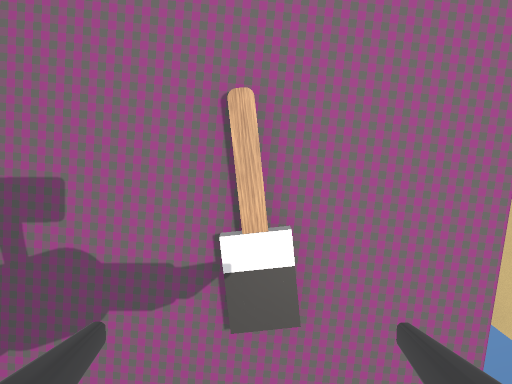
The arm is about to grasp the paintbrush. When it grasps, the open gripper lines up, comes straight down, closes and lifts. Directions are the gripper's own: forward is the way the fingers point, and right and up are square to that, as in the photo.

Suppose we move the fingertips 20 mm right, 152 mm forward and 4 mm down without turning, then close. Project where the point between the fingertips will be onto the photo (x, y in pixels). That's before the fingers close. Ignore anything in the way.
(280, 239)

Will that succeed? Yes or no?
Yes

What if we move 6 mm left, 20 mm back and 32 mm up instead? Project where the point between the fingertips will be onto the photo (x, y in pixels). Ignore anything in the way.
(230, 257)

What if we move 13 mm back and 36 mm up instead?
(252, 235)
